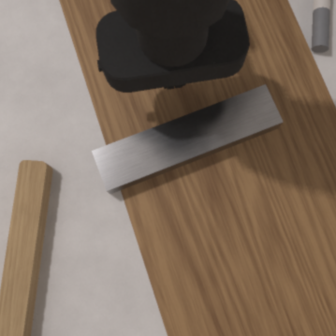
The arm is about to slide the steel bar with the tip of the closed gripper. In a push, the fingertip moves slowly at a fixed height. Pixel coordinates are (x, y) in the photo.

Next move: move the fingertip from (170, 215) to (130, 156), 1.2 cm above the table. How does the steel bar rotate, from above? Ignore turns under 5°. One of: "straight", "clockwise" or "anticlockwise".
clockwise

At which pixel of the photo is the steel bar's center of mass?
(187, 139)

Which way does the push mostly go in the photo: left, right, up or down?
up
